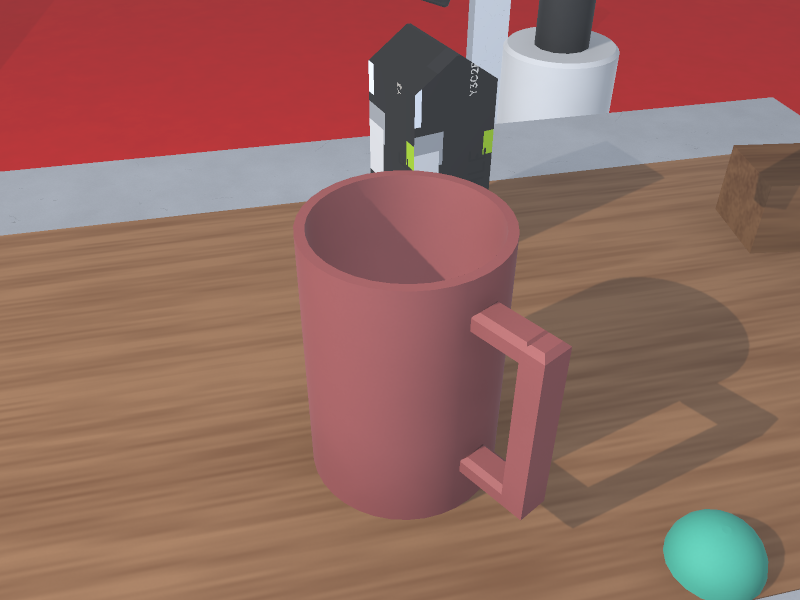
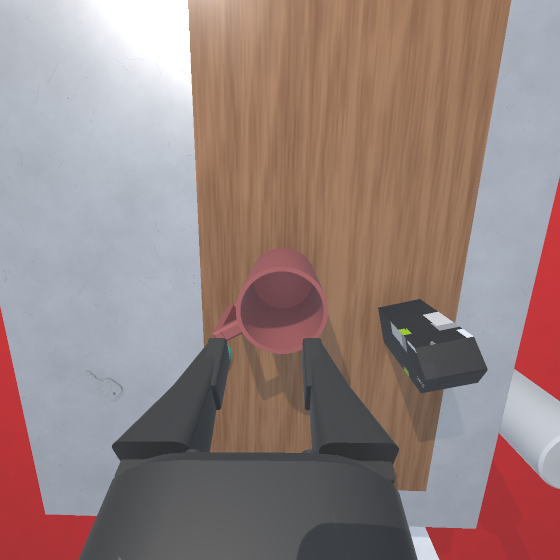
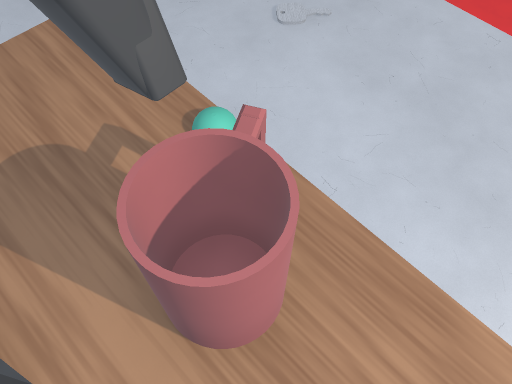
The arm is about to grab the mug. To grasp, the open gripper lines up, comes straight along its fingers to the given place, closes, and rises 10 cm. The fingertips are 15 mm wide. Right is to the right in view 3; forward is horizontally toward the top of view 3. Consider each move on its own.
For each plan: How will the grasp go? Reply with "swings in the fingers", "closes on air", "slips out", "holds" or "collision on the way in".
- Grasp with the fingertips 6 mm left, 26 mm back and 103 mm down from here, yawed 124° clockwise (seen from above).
holds
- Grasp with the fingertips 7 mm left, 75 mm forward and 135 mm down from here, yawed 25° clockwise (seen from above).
closes on air
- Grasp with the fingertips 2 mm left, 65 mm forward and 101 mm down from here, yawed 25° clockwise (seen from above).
slips out
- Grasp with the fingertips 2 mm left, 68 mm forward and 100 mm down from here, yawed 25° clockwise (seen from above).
slips out
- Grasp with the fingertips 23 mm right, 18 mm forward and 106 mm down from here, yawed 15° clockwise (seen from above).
holds
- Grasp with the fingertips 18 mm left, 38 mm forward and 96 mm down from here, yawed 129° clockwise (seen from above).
holds
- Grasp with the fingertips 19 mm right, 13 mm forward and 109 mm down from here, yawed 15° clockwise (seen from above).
holds
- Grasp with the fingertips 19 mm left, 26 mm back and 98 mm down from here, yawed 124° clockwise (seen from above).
holds
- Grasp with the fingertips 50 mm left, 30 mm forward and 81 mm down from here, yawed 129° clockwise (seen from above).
collision on the way in
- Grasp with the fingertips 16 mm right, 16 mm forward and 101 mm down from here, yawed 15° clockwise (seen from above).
holds
